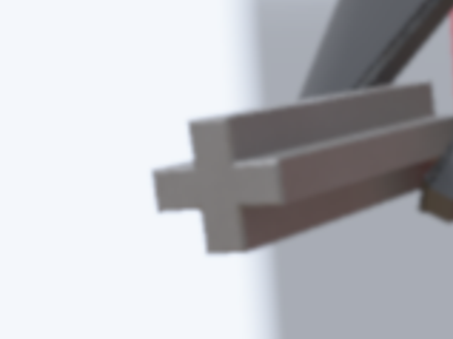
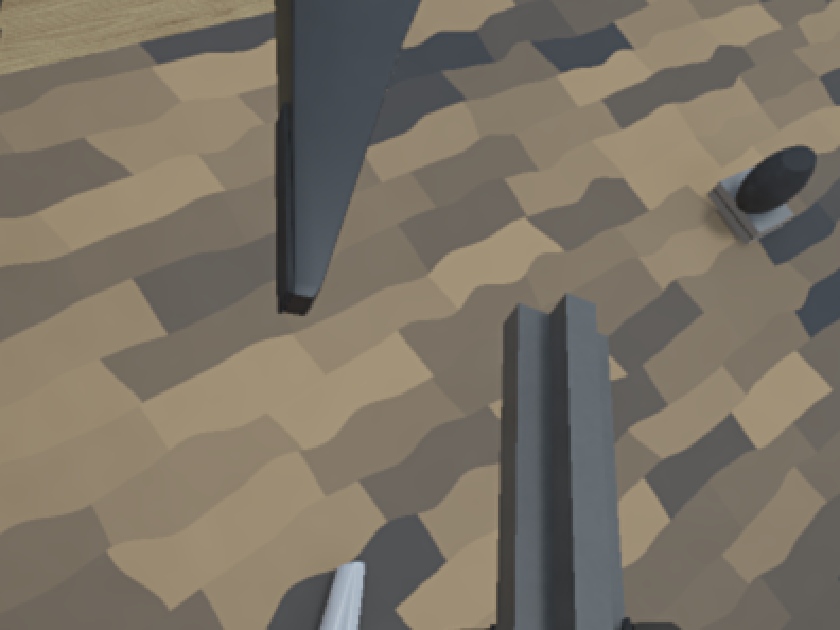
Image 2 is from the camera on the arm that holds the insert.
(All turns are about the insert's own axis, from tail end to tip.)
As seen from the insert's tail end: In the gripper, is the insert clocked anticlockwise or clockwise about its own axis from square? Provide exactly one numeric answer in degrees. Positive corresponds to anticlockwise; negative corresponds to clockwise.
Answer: -30

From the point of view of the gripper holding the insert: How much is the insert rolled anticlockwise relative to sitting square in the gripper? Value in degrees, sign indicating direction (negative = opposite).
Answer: -30

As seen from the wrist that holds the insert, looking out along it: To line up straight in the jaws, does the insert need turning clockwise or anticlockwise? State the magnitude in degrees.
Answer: 30 degrees anticlockwise
